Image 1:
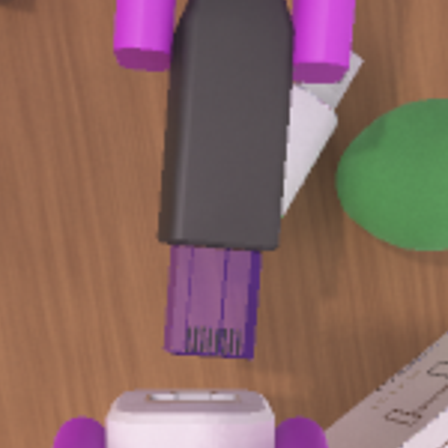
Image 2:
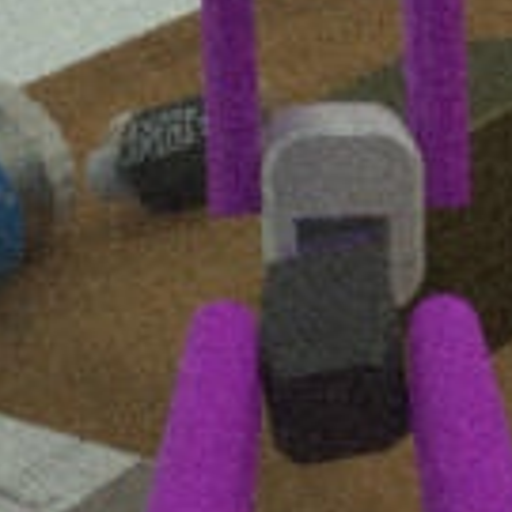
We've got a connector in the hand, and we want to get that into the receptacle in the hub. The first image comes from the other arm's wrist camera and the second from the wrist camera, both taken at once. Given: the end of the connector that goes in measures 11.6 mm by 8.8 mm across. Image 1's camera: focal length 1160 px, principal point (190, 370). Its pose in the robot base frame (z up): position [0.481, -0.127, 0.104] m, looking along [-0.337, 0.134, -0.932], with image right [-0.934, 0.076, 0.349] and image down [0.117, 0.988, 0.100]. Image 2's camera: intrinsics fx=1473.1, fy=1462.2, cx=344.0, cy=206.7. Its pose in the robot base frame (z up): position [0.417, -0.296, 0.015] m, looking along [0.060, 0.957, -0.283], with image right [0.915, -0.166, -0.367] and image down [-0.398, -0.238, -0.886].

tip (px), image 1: (207, 354)
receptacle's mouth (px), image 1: (192, 397)
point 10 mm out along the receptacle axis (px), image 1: (192, 326)
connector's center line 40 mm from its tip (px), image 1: (230, 63)
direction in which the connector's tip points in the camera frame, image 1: [-0.08, 0.99, 0.09]
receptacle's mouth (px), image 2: (343, 243)
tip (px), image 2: (332, 261)
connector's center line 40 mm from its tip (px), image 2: (334, 378)
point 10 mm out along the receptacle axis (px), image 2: (350, 265)
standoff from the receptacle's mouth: 6 mm
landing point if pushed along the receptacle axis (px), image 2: (328, 248)
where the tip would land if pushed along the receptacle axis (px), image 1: (207, 397)

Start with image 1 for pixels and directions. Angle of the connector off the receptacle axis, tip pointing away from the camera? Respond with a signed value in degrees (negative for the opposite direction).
-1

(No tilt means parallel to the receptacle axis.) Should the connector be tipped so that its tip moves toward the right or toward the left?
Its tip should move toward the right.

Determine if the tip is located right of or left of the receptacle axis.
right

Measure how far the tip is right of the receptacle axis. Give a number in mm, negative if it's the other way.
2

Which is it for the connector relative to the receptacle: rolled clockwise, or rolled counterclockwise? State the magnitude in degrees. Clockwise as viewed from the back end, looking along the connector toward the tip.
counterclockwise, 10°
